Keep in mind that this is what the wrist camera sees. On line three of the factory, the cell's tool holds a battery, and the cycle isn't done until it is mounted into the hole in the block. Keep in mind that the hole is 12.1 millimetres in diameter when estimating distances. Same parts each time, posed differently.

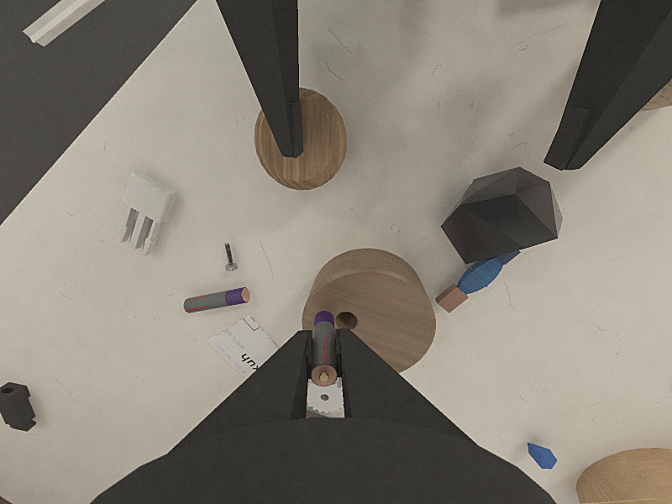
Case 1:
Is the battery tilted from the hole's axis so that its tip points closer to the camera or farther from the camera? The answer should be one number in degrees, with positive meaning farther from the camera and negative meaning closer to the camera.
9
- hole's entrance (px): (346, 322)
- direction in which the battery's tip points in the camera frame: [-0.04, -0.22, 0.97]

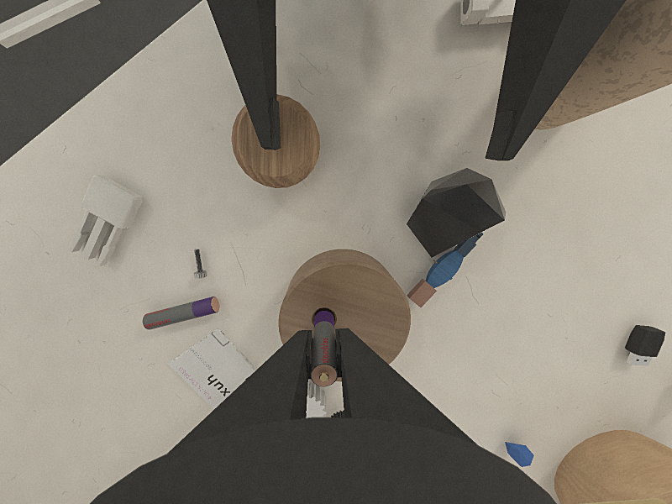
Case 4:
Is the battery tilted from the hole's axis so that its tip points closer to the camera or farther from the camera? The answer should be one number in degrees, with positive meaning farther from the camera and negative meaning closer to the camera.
0
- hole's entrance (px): (324, 319)
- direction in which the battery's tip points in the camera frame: [-0.04, -0.22, 0.97]

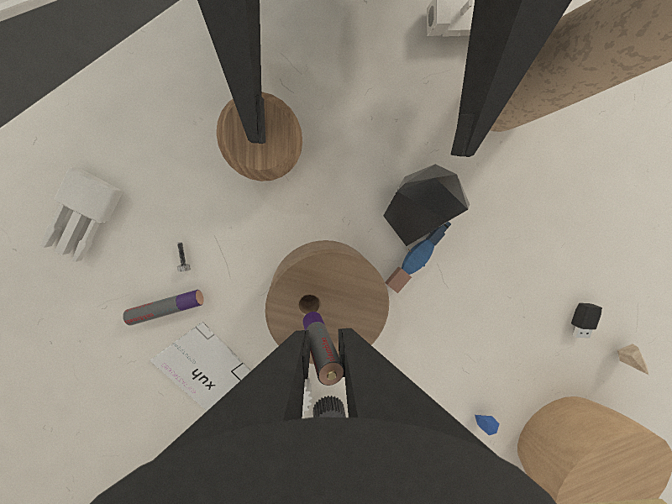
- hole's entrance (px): (309, 305)
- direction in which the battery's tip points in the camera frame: [-0.25, -0.21, 0.95]

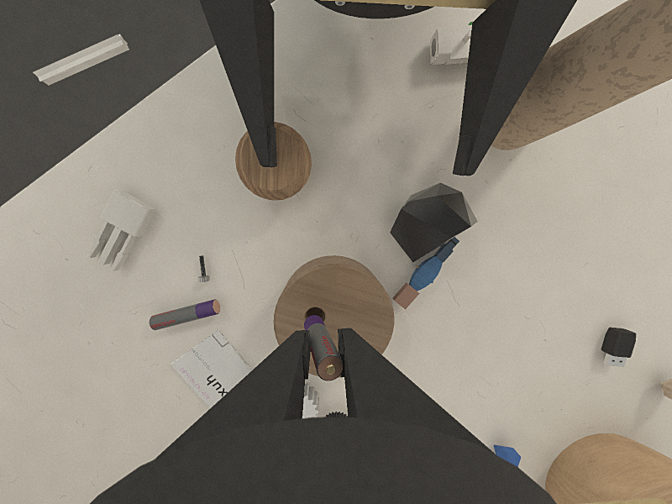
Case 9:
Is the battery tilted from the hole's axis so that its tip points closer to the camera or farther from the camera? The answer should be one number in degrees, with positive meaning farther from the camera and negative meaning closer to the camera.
4
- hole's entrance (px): (315, 317)
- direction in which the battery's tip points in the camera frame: [-0.23, -0.10, 0.97]

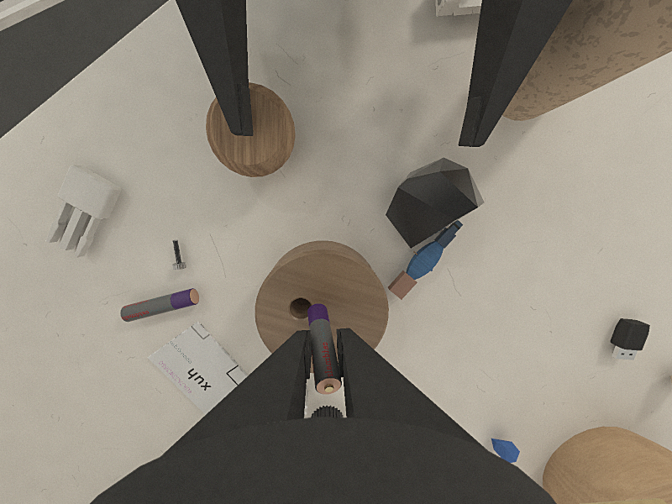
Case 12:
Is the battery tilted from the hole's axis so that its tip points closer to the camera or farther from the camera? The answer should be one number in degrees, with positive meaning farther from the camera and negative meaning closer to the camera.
-14
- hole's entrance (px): (300, 309)
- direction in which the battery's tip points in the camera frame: [-0.16, -0.46, 0.87]

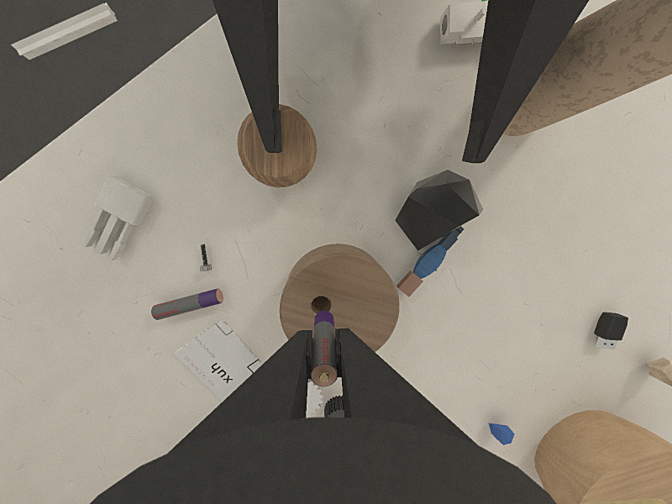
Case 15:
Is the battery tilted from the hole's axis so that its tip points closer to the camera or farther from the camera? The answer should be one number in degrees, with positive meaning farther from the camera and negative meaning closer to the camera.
-1
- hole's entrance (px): (321, 306)
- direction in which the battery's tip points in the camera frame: [-0.04, -0.22, 0.97]

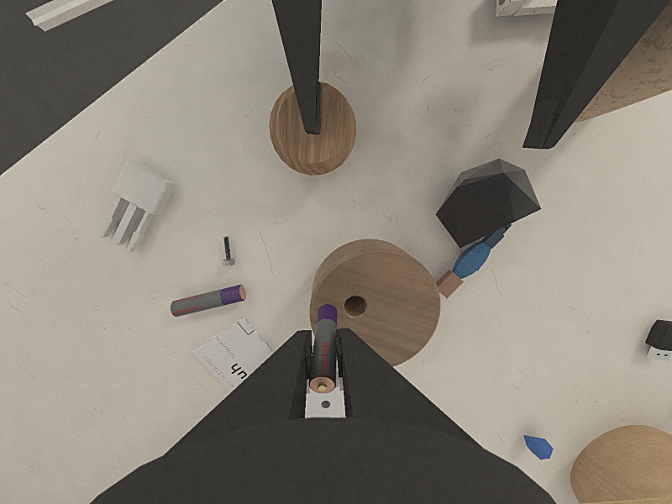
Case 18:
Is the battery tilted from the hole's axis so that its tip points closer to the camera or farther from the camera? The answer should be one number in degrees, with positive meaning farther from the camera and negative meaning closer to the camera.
-12
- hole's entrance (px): (355, 306)
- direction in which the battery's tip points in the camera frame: [0.02, -0.43, 0.90]

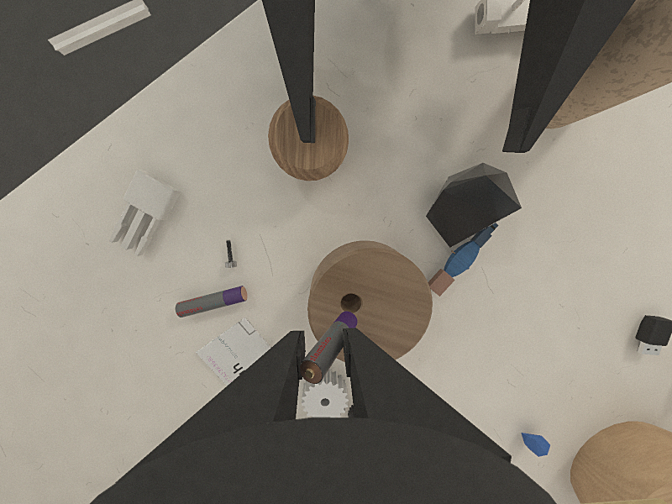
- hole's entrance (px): (351, 304)
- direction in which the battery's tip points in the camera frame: [0.37, -0.21, 0.90]
